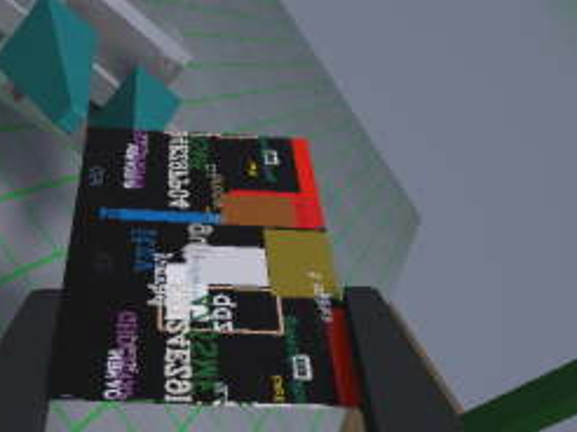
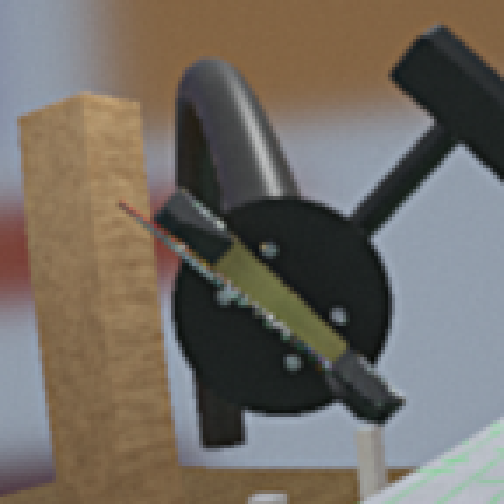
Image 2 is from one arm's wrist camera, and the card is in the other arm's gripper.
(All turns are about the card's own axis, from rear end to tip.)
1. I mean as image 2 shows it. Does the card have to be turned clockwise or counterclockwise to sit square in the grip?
clockwise
